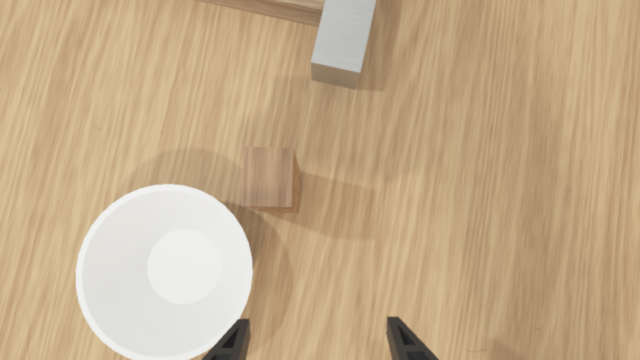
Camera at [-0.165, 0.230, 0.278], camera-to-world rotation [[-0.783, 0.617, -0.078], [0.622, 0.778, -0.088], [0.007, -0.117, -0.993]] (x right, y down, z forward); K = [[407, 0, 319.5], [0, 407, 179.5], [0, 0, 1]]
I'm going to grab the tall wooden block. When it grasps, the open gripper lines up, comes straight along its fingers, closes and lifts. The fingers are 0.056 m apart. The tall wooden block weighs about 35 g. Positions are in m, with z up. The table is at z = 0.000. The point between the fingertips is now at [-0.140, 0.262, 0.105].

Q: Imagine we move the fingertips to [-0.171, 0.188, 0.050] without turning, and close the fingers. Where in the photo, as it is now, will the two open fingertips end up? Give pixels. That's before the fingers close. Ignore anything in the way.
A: [229, 164] and [328, 163]

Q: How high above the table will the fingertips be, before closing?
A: 0.050 m

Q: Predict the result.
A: It's held firmly, and lifts cleanly.

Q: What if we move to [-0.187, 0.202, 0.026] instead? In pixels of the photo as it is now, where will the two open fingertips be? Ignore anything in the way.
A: [271, 170] and [361, 169]

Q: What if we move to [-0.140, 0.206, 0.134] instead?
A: [138, 217] and [298, 215]

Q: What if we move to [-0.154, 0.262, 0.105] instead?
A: [275, 306] and [410, 304]

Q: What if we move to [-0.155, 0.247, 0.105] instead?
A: [257, 274] and [391, 273]
